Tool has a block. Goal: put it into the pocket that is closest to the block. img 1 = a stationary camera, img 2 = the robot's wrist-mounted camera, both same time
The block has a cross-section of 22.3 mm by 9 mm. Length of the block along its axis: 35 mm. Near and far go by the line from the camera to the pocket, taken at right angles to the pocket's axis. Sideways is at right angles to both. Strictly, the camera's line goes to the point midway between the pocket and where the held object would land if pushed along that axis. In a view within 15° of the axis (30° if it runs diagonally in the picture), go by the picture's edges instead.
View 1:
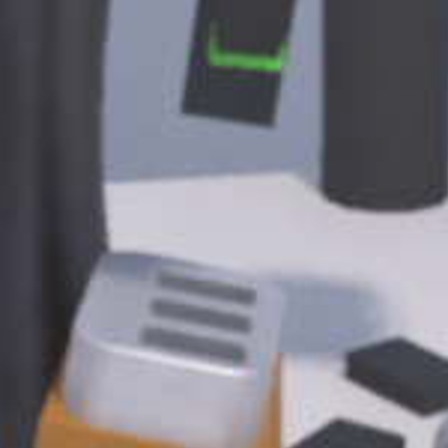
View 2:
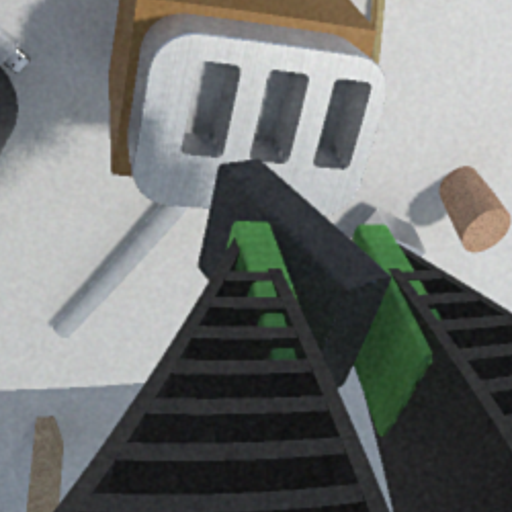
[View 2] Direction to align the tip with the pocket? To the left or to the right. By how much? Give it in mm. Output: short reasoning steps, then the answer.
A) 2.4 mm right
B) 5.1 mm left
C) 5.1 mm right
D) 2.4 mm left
Tip at (228, 215), pocket at (210, 110)
Gap along the axis ≈ 43.3 mm
Pushed straight in, it lands at (191, 120)
Its miss has a component of 21.2 px to the left
Scale that way ≈ 4.14 px/mm
Offset = 21.2 / 4.14 = 5.1 mm
Answer: C
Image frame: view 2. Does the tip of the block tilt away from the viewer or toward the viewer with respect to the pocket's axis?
toward
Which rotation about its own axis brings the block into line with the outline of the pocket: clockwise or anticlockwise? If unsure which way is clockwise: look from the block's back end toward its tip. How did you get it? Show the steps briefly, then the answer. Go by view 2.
Across its tip, its midline runs from (216, 264) to (240, 160)
Matched to the pocket, that would run from (214, 264) to (242, 160)
So it's rolled about 3° anticlockwise
Answer: clockwise
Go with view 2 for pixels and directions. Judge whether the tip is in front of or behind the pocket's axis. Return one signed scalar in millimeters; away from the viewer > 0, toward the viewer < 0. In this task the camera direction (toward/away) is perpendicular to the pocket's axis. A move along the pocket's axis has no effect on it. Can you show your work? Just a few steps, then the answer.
View 2: tip at (228, 215), pocket at (210, 110)
View 1: tip at (227, 110), pocket at (206, 288)
Let g be the gap along the axis, d the offset away from view 2's camera, and s the offset to the right in view 2
s ≈ -5.1 mm
In view 2 it looks 18.3 mm out along the axis: 0.42 g + 0.91 d + 0.04 s = 18.3
In view 1 it looks 41.9 mm out along the axis: 0.93 g - 0.19 d - 0.3 s = 41.9
Solving: g = 43.5 mm, d = 0.3 mm
Answer: +0.3
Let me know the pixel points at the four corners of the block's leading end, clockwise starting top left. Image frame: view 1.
(183, 92), (275, 106), (273, 129), (179, 114)
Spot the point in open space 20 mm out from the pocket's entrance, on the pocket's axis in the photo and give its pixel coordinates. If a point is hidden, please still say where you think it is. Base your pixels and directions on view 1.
(221, 210)
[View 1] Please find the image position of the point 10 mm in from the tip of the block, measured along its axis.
(233, 76)
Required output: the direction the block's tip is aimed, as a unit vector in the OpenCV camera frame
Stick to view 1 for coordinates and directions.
[-0.12, 0.84, 0.53]
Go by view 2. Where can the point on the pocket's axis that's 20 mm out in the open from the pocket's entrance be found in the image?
(228, 146)
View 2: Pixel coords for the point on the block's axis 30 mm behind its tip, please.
(325, 320)
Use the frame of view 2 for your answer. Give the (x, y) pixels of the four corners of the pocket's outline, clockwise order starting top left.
(197, 59), (242, 65), (222, 158), (179, 154)
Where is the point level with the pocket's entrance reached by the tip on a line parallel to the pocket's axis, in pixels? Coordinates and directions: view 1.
(195, 280)
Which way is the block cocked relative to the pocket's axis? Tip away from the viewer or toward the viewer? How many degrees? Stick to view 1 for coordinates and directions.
away, 20°
